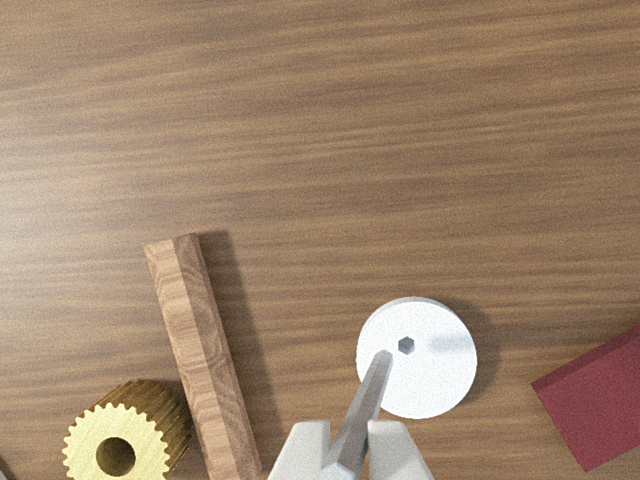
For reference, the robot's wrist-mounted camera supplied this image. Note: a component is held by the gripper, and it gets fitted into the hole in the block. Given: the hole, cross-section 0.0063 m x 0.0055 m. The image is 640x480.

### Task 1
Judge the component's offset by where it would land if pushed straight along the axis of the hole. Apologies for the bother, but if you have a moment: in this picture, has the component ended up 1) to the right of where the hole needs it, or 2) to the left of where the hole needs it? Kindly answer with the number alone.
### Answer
2

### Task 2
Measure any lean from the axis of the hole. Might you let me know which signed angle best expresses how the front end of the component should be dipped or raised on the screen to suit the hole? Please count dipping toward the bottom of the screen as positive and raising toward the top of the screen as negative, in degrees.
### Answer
-3°

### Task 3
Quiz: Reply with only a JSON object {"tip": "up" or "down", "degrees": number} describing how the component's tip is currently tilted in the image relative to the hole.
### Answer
{"tip": "down", "degrees": 3}

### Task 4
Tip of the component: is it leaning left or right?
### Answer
Right.

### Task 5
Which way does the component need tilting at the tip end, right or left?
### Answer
Left
